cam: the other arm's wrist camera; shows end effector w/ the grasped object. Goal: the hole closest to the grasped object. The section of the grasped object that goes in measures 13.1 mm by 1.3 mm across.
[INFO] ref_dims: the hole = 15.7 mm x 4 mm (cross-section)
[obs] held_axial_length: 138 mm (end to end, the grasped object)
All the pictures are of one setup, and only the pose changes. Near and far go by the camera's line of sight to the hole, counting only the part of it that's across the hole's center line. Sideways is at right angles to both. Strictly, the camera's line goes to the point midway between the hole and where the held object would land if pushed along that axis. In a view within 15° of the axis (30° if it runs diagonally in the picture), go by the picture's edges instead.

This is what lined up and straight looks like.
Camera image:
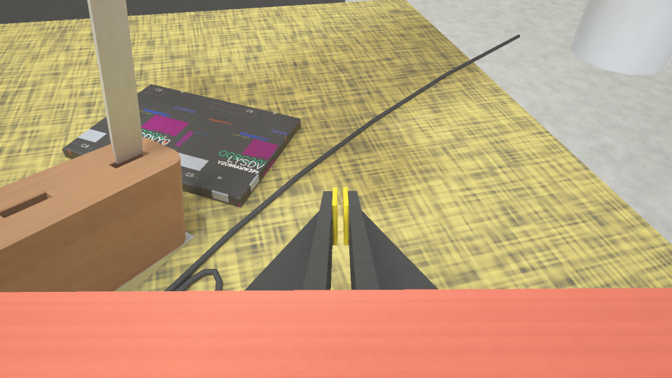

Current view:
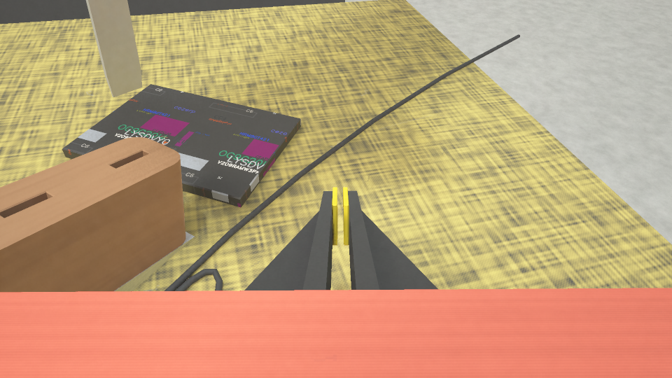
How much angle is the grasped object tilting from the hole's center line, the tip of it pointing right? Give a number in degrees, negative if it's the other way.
4

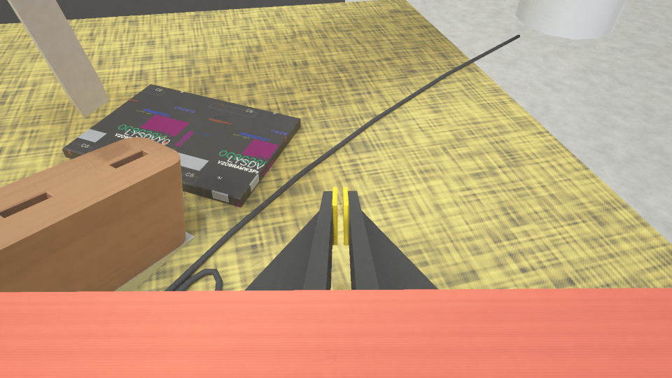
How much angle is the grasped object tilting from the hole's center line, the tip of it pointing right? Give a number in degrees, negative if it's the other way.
18

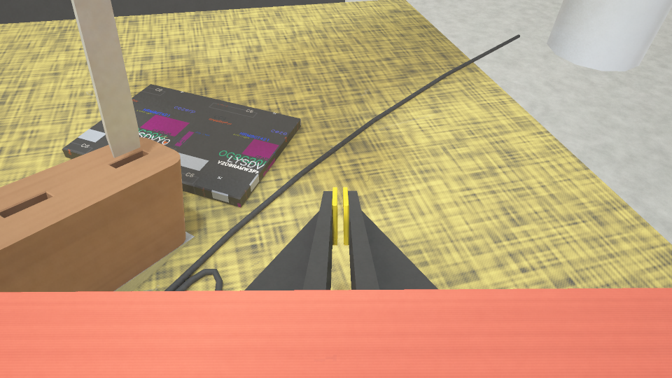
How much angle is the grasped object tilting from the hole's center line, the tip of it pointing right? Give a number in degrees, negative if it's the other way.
4

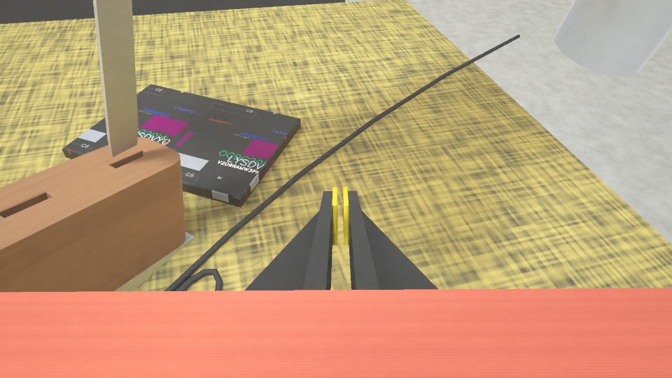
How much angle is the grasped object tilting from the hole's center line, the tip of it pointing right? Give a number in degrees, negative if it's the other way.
-3

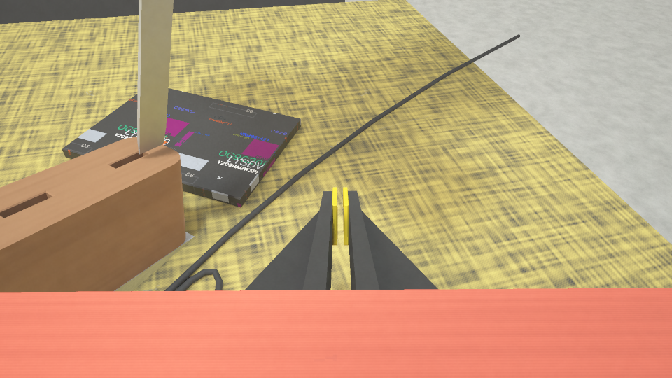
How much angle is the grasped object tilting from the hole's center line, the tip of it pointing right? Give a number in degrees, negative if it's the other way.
-6

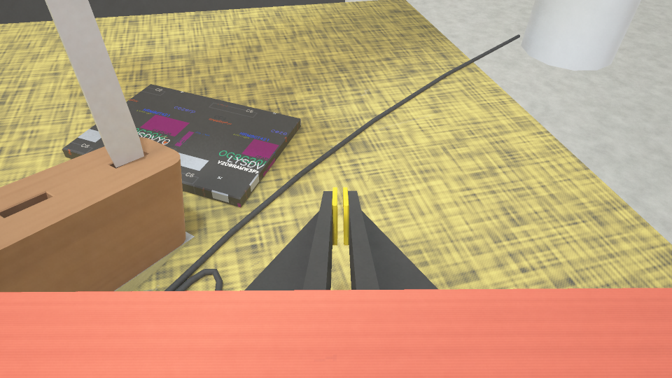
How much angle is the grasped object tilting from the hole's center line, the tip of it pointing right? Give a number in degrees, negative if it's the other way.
12

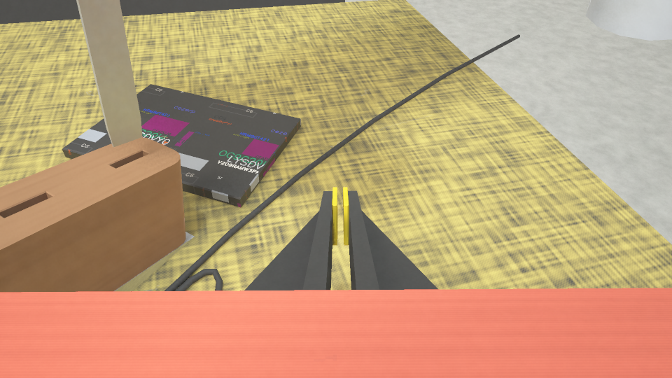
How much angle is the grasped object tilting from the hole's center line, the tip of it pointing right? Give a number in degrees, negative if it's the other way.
3
